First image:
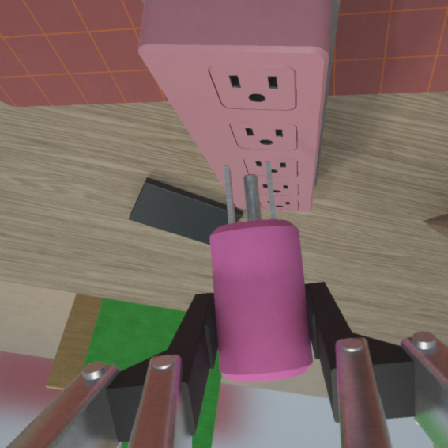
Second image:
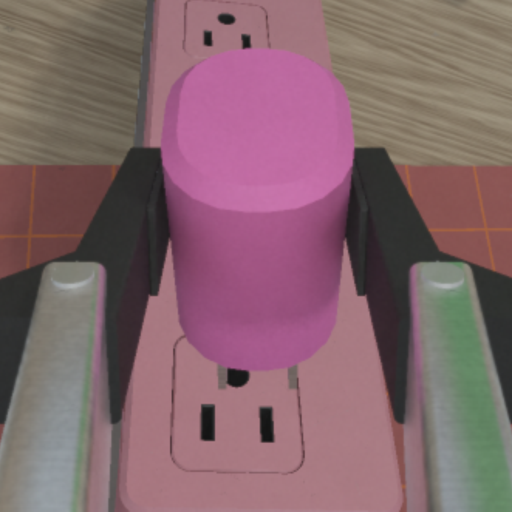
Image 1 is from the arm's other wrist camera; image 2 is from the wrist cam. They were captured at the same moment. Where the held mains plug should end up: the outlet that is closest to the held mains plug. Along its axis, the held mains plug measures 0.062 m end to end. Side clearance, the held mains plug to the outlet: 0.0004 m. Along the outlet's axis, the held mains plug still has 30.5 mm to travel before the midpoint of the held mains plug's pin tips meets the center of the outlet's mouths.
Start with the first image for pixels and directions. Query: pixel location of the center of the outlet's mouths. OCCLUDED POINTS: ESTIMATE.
(255, 89)
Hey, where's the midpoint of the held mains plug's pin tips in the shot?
(248, 170)
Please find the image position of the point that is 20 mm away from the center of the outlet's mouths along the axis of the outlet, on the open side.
(250, 145)
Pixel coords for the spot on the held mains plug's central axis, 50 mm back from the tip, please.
(263, 329)
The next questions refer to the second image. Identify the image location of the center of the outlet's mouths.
(236, 399)
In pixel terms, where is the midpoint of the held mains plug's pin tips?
(257, 349)
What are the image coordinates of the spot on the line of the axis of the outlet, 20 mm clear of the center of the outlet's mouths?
(251, 352)
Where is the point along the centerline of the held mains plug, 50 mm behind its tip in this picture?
(257, 169)
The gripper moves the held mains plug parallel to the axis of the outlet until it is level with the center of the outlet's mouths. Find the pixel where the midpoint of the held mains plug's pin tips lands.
(233, 422)
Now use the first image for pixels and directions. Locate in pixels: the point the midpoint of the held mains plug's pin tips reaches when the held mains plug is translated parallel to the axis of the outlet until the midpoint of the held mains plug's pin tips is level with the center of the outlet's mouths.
(256, 82)
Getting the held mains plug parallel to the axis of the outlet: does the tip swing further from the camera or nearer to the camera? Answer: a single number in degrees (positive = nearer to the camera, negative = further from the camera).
-0.5
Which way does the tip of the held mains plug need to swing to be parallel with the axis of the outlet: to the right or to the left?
Right
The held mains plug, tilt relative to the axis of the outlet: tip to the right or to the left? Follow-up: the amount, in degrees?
Left, 9.6 deg
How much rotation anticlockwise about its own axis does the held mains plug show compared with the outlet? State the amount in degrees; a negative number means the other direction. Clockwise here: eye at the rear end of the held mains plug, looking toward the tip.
-2.7
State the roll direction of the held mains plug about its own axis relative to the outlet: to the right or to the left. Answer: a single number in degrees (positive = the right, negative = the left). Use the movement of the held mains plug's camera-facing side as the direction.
2.7
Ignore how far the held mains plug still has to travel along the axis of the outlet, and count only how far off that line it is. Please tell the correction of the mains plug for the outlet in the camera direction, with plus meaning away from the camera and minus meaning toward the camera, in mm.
+5.2 mm
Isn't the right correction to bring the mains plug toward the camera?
No
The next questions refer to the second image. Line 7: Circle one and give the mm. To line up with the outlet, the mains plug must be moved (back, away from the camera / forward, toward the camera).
Back, away from the camera, 5.1 mm
